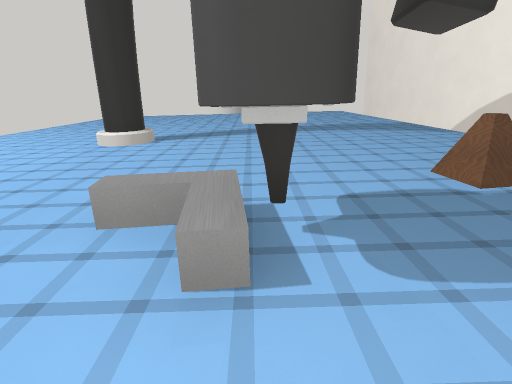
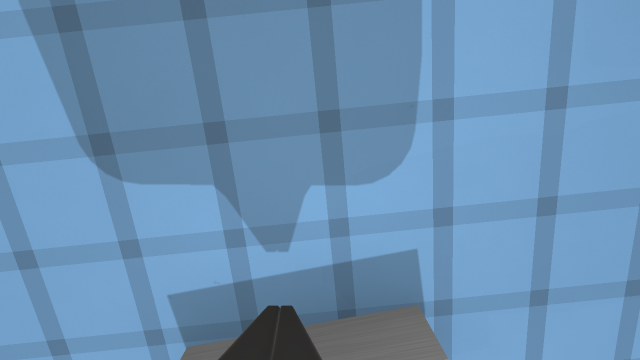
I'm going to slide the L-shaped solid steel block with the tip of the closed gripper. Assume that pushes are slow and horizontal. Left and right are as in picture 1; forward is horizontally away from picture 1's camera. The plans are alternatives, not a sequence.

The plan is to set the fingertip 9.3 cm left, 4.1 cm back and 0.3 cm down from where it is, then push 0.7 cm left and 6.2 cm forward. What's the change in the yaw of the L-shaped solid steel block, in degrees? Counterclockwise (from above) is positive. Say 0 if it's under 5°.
-18

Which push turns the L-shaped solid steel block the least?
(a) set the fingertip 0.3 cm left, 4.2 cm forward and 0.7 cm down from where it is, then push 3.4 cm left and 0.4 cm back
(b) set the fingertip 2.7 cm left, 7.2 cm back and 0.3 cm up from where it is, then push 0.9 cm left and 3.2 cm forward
(b)
